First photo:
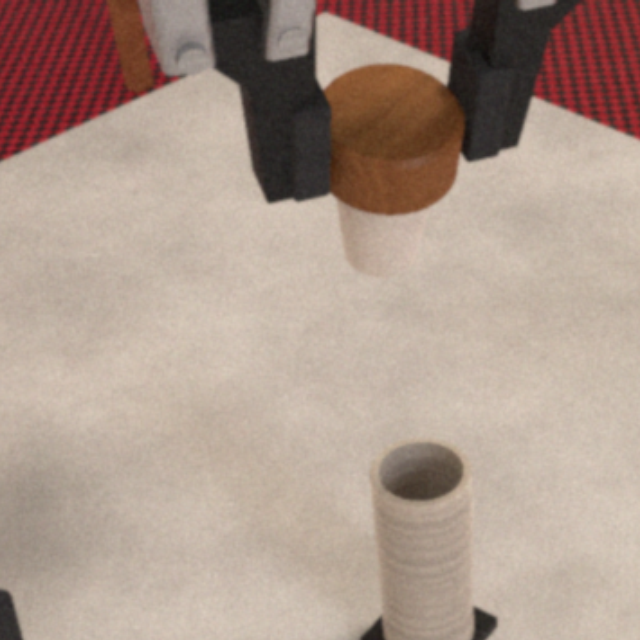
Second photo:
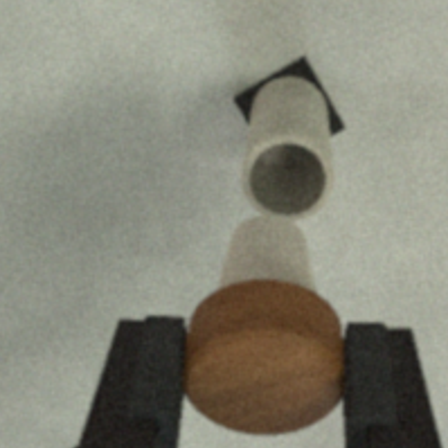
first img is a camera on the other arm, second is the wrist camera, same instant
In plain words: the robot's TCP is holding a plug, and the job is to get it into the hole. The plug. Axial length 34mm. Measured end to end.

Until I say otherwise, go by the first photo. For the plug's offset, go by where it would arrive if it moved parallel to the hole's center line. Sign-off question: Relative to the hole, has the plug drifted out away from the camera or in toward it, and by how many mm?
Out away from the camera, 6.4 mm
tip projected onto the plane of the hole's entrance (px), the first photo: (394, 453)
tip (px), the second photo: (268, 244)
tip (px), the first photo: (379, 249)
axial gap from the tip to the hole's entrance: 54.1 mm
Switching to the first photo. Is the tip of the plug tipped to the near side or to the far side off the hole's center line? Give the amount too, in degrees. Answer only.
far side, 14°
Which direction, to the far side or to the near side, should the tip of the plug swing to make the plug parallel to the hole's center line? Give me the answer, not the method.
near side
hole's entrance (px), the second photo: (287, 180)
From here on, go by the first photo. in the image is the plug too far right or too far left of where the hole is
too far left
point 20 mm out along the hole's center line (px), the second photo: (286, 212)
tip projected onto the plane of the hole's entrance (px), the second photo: (275, 149)
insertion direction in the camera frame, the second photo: [0.02, -0.46, 0.89]
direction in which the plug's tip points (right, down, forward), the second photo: [0.01, -0.69, 0.73]
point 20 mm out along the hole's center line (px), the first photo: (417, 402)
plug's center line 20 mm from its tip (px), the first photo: (385, 173)
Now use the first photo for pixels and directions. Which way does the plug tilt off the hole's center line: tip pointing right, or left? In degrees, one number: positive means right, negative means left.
-6
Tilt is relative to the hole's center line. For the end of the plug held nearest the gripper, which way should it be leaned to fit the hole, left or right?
left
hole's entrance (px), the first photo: (420, 470)
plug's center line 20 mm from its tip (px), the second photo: (265, 323)
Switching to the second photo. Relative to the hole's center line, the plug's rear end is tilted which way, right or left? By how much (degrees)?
right, 1°
